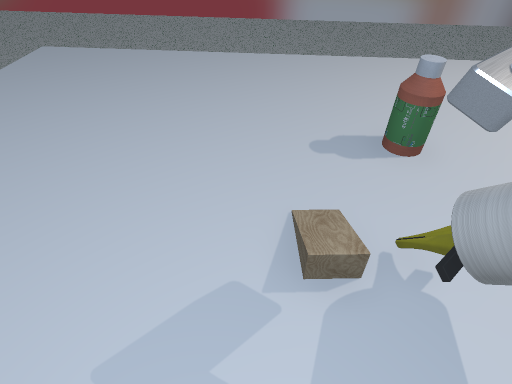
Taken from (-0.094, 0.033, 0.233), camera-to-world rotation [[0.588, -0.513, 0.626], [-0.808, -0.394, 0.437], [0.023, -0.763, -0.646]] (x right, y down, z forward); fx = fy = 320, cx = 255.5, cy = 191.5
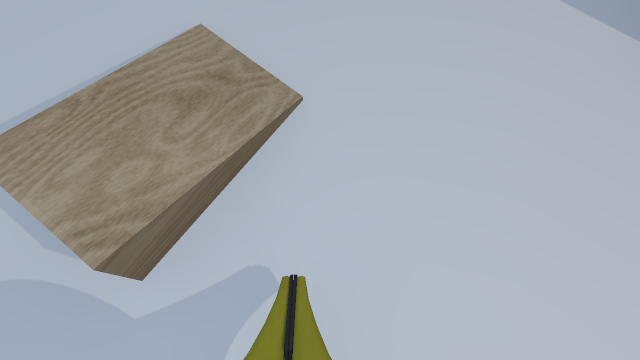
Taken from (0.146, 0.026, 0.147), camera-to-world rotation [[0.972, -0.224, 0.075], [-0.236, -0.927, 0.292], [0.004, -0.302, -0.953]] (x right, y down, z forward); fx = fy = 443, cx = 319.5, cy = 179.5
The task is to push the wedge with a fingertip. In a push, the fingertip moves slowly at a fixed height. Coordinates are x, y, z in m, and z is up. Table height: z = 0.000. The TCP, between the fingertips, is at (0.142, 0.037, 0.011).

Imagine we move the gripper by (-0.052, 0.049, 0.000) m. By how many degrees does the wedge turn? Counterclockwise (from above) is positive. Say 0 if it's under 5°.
-28

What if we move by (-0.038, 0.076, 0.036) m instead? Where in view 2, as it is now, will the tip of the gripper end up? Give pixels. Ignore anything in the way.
(82, 22)

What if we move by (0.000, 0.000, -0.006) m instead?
(295, 285)
